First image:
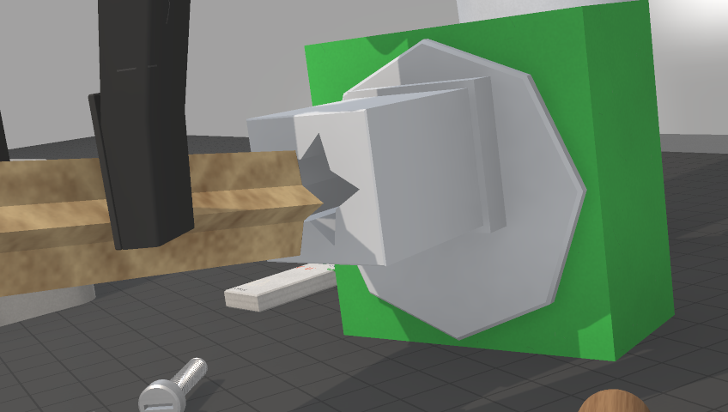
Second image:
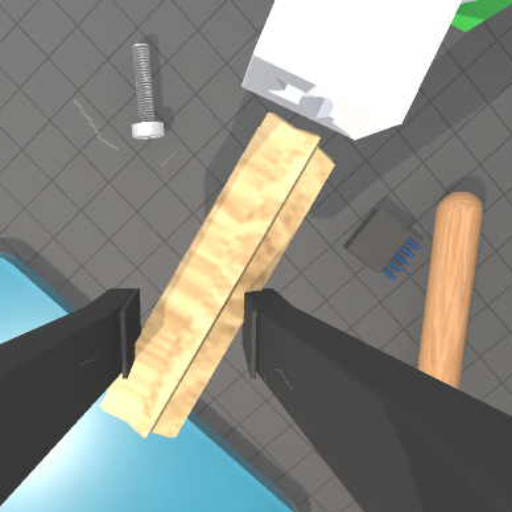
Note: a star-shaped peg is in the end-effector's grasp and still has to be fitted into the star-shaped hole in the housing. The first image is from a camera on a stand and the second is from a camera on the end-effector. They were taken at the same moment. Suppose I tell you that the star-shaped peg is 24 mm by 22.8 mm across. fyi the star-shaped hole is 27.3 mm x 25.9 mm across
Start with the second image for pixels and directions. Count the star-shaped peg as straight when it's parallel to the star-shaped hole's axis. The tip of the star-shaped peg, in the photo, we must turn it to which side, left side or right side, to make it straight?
left
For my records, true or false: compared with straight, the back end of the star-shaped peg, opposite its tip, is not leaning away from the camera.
True
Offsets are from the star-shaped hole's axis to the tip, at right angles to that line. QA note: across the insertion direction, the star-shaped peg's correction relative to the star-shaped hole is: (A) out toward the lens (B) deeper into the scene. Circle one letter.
A
